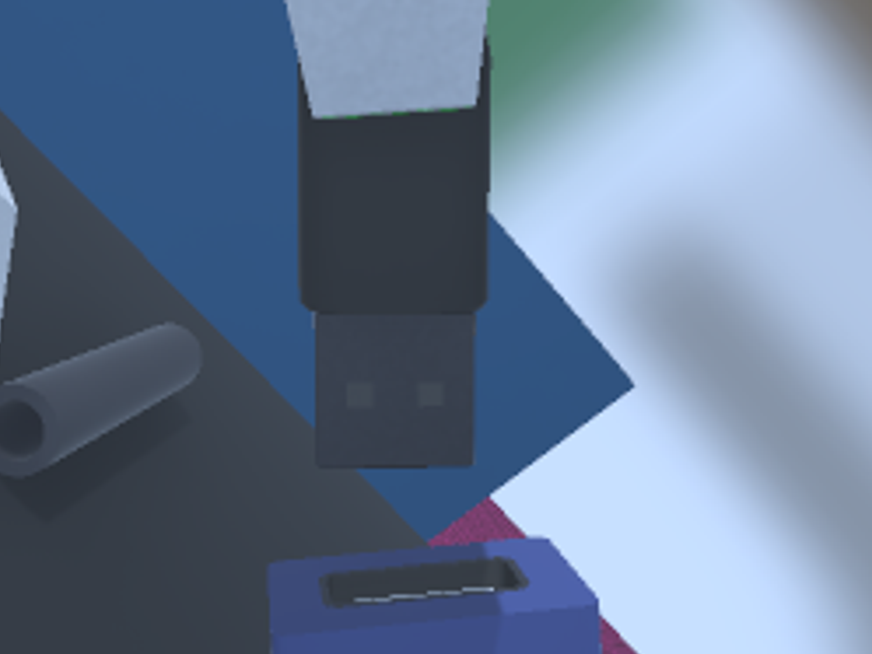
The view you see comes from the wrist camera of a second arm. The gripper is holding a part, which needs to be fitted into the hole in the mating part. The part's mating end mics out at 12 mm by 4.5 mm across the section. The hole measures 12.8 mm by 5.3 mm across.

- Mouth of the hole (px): (421, 581)
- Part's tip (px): (392, 460)
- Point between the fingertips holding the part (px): (392, 116)
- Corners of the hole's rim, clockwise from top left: (326, 576), (504, 559), (523, 586), (331, 605)
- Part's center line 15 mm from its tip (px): (393, 268)
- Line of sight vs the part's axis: 74°
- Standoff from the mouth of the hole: 5.8 mm
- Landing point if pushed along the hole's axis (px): (397, 532)
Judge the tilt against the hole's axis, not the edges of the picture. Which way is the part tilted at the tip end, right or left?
Left
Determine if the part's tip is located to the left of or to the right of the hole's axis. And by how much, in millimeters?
1.5 mm left
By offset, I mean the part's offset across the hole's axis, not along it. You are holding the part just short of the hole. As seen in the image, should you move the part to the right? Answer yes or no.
Yes
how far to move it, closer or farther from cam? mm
closer, 10.4 mm
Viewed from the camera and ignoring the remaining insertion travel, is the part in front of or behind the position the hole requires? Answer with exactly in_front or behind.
behind
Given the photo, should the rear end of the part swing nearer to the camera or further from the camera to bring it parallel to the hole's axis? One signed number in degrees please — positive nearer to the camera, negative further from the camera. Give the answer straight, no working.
-1
